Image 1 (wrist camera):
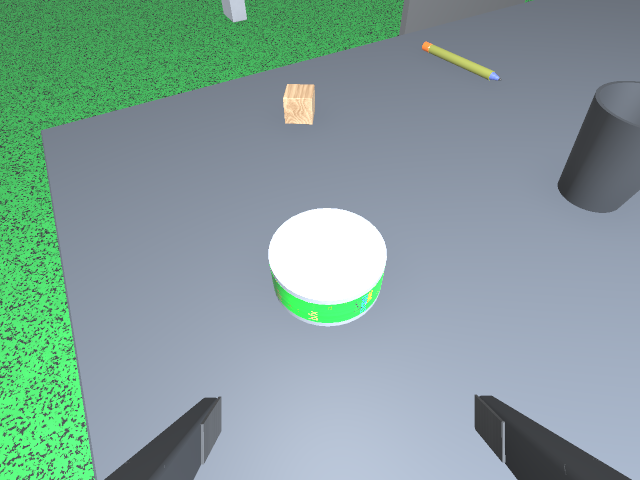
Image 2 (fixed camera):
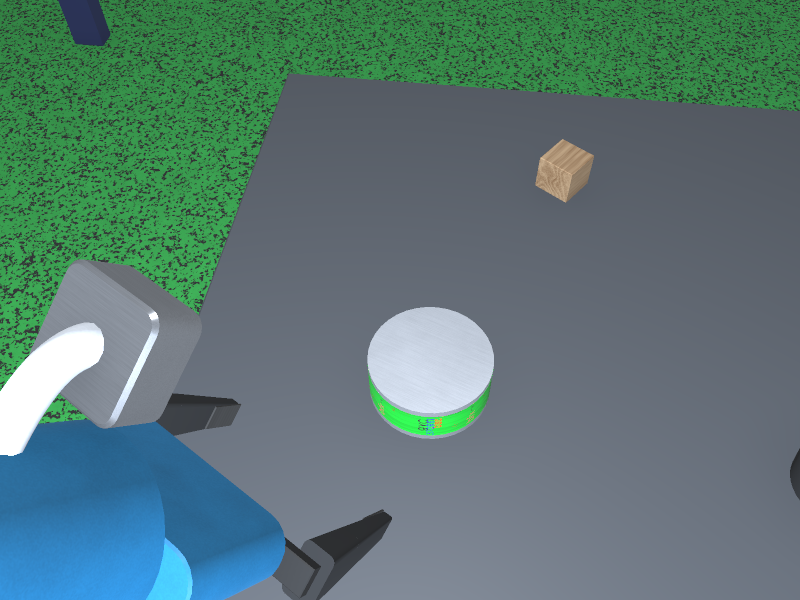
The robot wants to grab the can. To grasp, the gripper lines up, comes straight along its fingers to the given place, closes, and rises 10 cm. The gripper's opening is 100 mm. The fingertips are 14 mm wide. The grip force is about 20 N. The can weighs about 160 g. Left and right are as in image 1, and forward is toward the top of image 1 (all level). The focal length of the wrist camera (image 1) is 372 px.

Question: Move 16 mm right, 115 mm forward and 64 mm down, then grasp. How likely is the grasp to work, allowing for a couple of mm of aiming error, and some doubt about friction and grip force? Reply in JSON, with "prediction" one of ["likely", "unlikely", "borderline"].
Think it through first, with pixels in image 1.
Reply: Open fingertips: (289, 270) and (427, 269)
Their height above the table: 23 mm
Way in: a finger hits the can at (286, 281).
Answer: {"prediction": "unlikely"}
